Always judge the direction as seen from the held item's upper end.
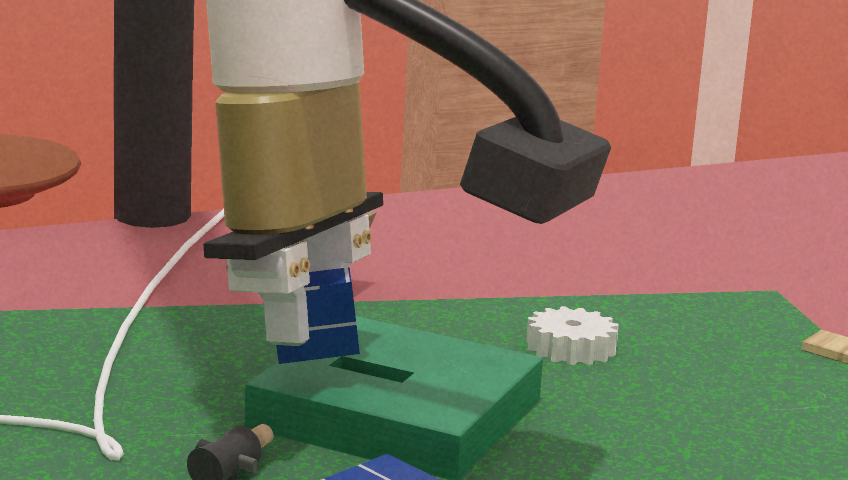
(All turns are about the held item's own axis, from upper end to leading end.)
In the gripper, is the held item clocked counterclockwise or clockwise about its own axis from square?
Counterclockwise
